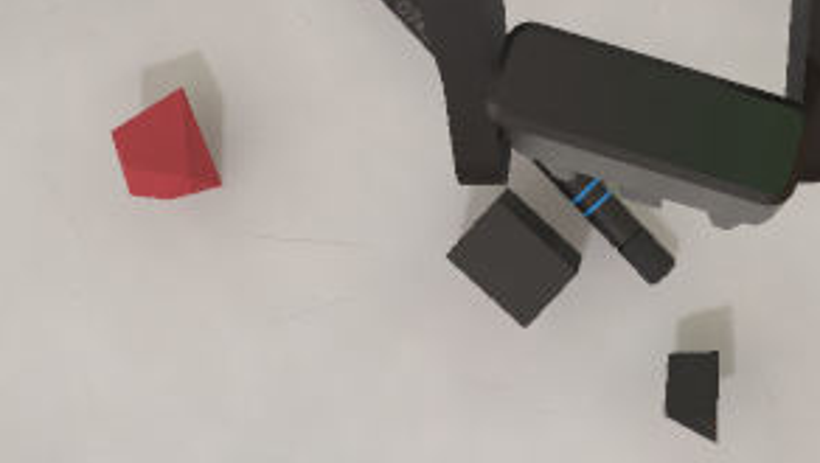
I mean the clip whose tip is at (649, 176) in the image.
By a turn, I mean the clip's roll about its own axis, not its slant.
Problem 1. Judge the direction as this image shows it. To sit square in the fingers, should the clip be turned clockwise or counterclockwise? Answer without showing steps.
counterclockwise

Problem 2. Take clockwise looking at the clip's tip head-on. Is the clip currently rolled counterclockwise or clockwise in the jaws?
counterclockwise

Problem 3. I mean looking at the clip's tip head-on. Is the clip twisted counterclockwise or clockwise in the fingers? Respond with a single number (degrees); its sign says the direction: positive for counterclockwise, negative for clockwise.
18
